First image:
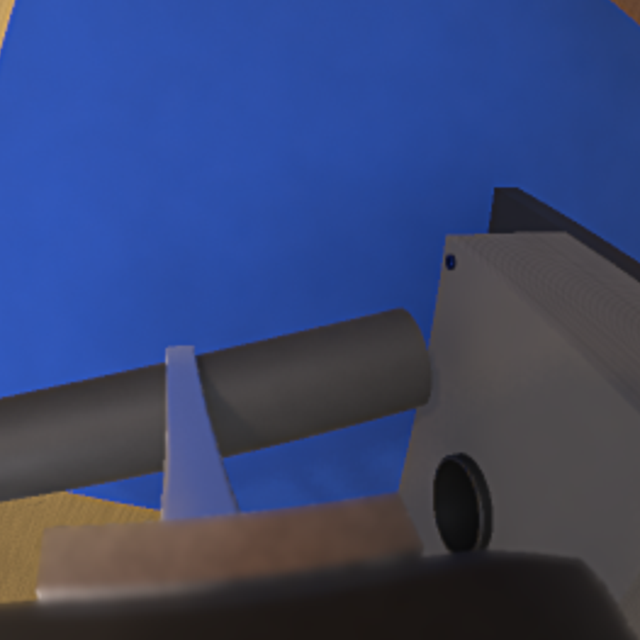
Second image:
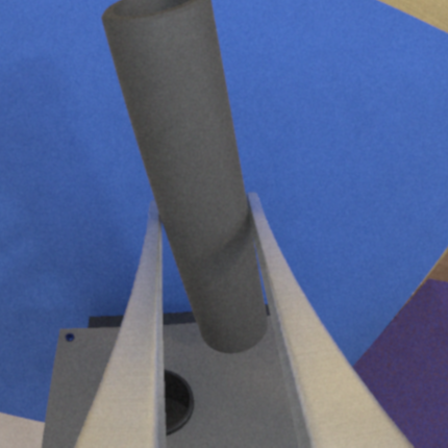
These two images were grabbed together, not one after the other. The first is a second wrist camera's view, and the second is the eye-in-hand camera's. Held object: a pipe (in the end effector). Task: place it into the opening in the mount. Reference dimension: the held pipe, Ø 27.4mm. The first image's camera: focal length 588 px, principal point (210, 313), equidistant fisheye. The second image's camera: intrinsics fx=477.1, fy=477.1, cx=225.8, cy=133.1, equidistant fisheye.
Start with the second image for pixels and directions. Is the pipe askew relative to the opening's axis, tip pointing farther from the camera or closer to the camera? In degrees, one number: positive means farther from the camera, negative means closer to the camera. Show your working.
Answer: If it were straight, the pipe would be seen about 38° from end-on
It's seen about 36° from end-on
Its back end leans 38 - 36 = 2° closer to the camera, so its tip points farther from the camera
So: +2
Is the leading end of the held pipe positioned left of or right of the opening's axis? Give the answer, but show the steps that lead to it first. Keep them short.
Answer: Tip at (233, 325), opening at (153, 399)
Gap along the axis ≈ 9.4 mm
Pushed straight in, it lands at (233, 338)
Its miss has a component of 88.0 px right
Scale that way ≈ 2.52 px/mm
Offset = 88.0 / 2.52 = 34.9 mm
So: Right
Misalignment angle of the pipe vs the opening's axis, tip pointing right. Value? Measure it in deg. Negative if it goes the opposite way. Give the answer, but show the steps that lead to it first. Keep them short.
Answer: Tip at (233, 325)
50 mm back along its center line: (211, 240)
If it were straight, that would be at (231, 232)
The difference has a component of 20.9 px left
At about 2.99 px/mm, that's 20.9 / 2.99 = 7.0 mm
Its back end leans asin(7.0 / 50) = 8° that way, so its tip points right
So: +8
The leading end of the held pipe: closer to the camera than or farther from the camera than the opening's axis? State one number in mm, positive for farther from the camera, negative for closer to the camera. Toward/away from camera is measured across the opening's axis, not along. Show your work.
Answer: The second image: tip at (233, 325), opening at (153, 399)
The first image: tip at (409, 357), opening at (454, 508)
Let g be the gap along the axis, d the offset away from the second image's camera, and s the offset to the right in the second image
s ≈ 34.9 mm
In the second image it looks 21.0 mm out along the axis: 0.51 g + 0.85 d - 0.15 s = 21.0
In the first image it looks 4.4 mm out along the axis: 0.9 g + 0.29 d - 0.33 s = 4.4
Solving: g = 9.6 mm, d = 25.1 mm
So: +25.1
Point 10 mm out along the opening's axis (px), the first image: (422, 515)
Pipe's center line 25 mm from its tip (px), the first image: (322, 379)
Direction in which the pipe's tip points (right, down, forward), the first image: [0.97, -0.22, 0.05]
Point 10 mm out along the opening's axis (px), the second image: (149, 386)
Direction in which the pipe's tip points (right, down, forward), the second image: [0.16, 0.84, 0.53]
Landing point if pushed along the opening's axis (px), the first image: (440, 353)
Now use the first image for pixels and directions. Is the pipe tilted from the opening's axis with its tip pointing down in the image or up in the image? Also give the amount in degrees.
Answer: 8° up
